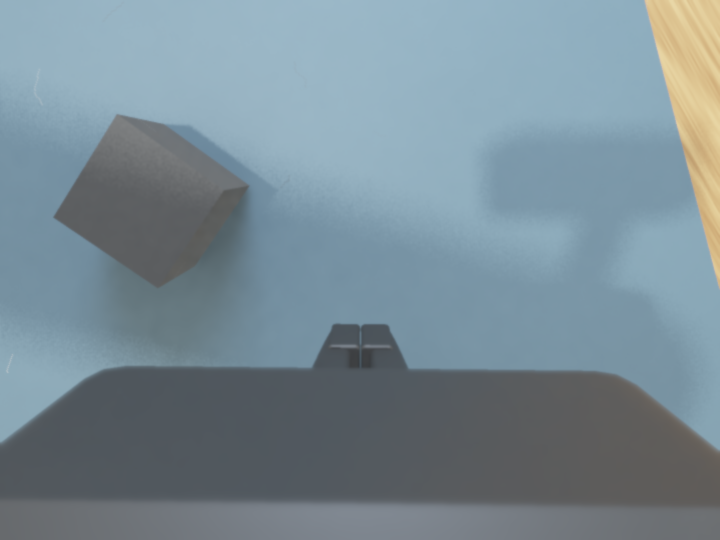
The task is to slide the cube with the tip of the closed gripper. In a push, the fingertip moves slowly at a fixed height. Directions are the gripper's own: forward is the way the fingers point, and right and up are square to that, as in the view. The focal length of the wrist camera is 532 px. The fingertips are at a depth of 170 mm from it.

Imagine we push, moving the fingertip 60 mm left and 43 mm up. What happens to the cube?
It slides along with almost no turn.

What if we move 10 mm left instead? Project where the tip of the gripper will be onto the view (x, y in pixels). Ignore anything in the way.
[329, 348]
